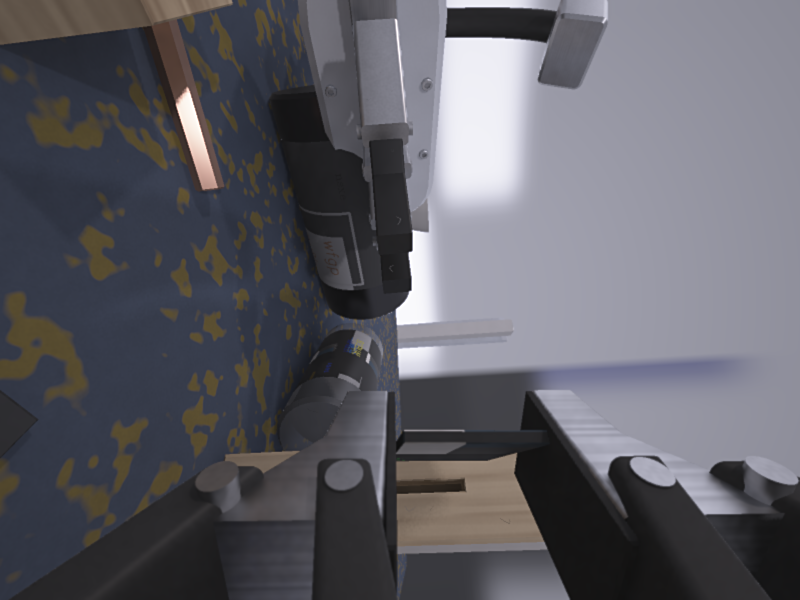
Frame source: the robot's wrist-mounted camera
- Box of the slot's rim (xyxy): [380, 478, 465, 494]
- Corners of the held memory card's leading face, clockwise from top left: (389, 451), (485, 451), (487, 460), (389, 461)
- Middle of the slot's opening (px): (422, 486)
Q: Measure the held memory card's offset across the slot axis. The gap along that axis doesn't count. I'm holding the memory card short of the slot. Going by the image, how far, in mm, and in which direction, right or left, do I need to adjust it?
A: 5.0 mm, left
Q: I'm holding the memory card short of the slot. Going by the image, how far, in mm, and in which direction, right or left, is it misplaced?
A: 5.0 mm, right
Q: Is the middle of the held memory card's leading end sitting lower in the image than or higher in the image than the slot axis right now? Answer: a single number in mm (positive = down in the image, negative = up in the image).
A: -3.8
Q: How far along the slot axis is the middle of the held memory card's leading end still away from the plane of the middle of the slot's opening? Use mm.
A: Hard to tell from nearly end-on: roughly 18 to 30 mm. A look from the side would help.
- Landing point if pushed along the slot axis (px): (438, 472)
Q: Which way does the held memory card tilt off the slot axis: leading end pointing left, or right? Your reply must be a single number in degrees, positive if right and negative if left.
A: -10.6
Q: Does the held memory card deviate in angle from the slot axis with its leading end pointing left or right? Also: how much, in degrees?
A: Left, 10.6 deg
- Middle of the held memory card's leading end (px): (438, 456)
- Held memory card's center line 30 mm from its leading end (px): (474, 438)
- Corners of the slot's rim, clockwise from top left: (380, 481), (463, 478), (465, 491), (380, 494)
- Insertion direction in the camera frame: [0.09, 0.57, 0.81]
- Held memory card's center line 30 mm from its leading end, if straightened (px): (440, 422)
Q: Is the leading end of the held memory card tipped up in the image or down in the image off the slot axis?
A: Up
